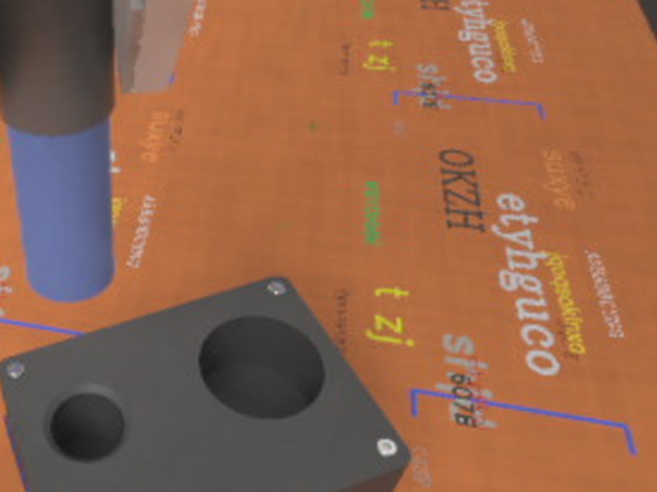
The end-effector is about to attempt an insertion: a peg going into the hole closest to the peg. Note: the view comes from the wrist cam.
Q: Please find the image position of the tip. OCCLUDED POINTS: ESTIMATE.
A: [70, 274]
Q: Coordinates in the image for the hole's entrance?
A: [87, 421]
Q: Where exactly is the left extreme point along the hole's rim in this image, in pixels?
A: [49, 425]
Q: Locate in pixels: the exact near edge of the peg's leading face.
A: [73, 302]
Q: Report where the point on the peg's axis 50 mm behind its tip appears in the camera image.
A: [54, 76]
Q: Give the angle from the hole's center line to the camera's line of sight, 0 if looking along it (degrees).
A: 30°
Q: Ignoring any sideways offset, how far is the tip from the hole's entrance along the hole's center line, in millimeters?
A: 50.2 mm
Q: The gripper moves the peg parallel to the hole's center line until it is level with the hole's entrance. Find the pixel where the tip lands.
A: [82, 393]
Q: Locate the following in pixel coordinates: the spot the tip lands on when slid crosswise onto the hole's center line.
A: [76, 304]
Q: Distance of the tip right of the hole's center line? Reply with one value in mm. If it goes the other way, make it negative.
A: -0.6
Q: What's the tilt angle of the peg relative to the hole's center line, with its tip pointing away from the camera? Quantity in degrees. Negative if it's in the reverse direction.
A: -6
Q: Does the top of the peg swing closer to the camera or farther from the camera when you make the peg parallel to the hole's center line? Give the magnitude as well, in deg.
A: Closer, 6°
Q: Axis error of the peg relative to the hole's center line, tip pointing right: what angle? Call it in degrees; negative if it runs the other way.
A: -1
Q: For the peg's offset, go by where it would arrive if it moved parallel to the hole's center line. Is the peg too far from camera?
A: Yes
